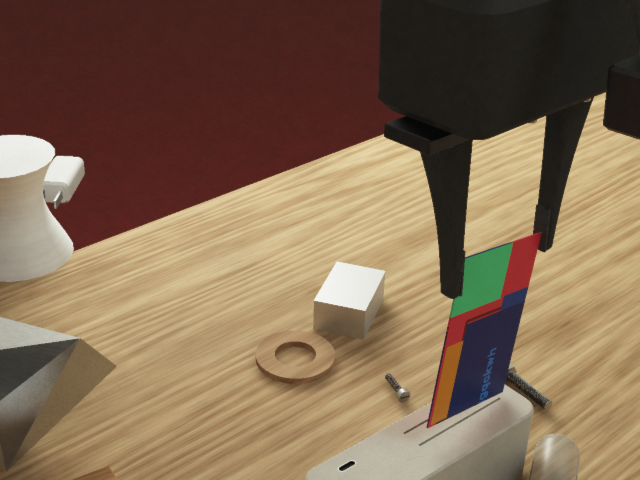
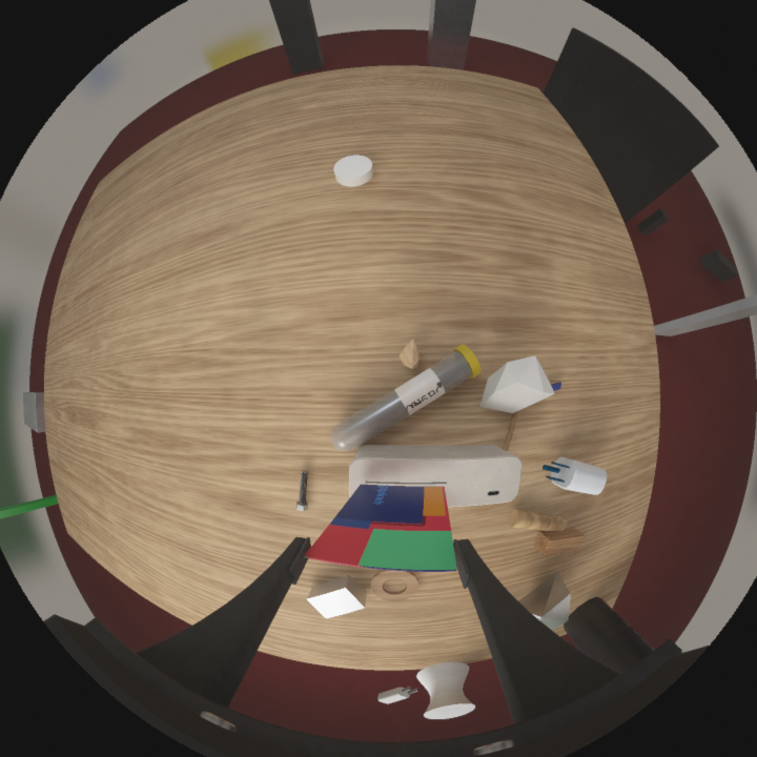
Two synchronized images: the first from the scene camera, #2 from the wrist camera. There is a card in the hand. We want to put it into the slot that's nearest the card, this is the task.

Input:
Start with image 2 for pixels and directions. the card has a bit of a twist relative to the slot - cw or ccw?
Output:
ccw

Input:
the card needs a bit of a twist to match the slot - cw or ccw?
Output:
cw

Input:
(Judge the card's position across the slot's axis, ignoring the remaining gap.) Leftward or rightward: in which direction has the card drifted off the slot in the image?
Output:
Leftward

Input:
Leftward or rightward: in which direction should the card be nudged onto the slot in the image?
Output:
Rightward

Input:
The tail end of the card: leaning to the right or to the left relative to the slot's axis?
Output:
left

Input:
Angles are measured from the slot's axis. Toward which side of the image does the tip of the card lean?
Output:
Right
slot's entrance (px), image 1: (460, 421)
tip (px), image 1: (465, 409)
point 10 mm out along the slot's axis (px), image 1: (463, 404)
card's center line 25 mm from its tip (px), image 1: (476, 364)
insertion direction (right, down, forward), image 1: [-0.03, 0.86, 0.51]
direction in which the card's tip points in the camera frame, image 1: [-0.12, 0.89, 0.43]
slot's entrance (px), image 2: (406, 483)
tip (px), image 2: (401, 486)
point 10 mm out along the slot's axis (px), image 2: (407, 488)
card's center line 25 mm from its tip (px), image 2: (397, 501)
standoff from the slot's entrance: 5 mm
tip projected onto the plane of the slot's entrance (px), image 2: (401, 483)
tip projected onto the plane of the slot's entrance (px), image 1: (464, 417)

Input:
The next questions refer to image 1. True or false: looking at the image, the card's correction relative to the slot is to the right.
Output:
False

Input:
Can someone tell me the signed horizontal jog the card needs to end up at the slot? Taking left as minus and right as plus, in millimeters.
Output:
-2 mm
